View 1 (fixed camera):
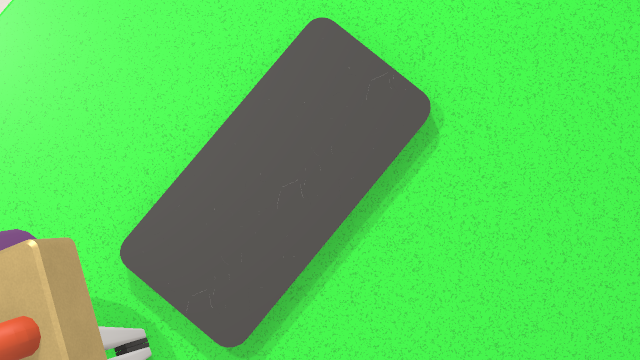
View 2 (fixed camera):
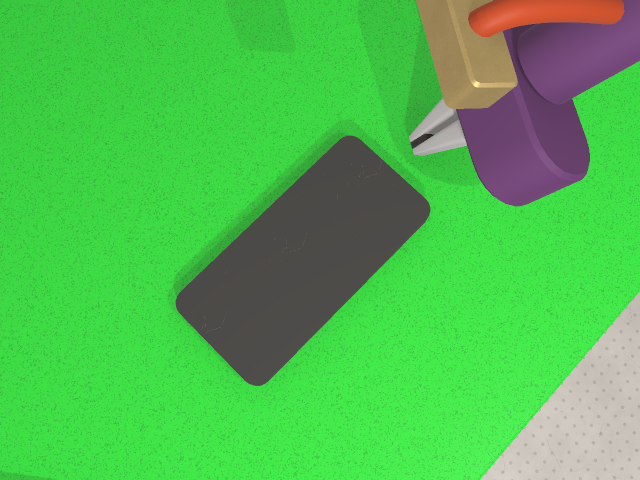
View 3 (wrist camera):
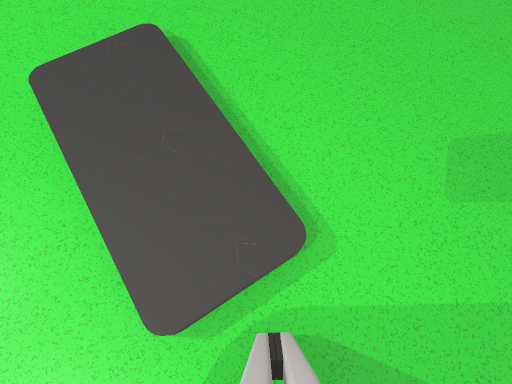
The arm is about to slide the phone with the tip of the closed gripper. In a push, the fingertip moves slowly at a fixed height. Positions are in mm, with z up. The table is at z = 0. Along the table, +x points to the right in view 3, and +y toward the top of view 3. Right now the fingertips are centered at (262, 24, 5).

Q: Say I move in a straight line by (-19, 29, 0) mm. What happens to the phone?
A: It slides along with almost no turn.

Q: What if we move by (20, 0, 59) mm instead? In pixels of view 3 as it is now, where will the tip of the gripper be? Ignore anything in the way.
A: (372, 351)

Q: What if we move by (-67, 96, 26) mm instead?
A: (123, 107)
